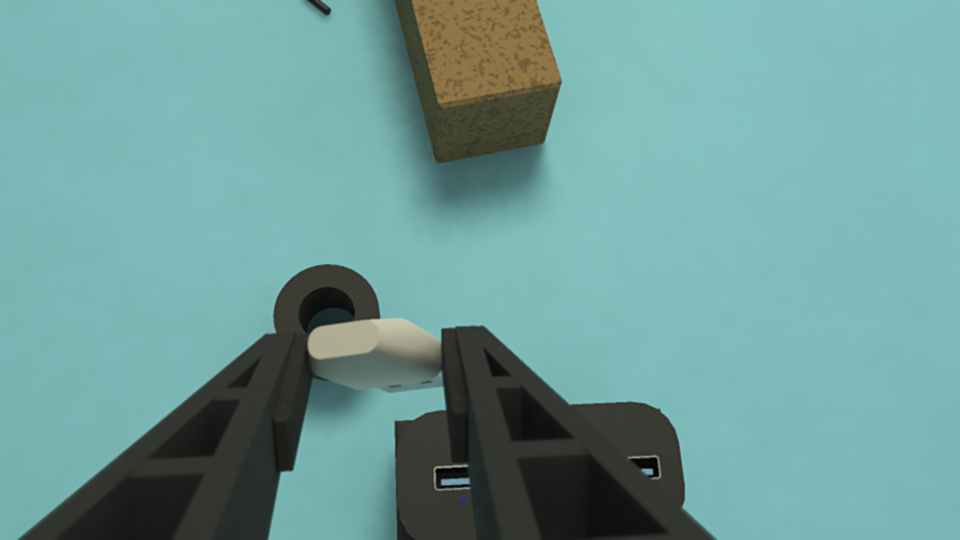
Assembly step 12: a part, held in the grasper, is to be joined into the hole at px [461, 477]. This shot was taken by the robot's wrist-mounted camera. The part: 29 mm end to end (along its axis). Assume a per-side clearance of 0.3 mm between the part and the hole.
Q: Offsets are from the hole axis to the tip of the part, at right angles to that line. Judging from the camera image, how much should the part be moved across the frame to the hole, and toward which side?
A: 10.1 mm toward the right
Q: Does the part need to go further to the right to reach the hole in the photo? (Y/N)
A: Y
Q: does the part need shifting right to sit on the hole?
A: yes
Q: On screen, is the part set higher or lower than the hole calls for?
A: higher
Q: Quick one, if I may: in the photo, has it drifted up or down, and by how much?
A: Up, 6.6 mm
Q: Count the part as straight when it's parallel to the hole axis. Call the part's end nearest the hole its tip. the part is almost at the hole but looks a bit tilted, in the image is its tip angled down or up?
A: its tip is angled up.
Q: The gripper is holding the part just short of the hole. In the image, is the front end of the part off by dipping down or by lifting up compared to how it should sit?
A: up
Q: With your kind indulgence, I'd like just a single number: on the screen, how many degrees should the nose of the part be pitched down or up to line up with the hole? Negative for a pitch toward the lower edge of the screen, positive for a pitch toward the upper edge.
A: -3°
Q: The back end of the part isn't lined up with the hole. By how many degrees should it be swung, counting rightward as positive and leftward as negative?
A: +21°
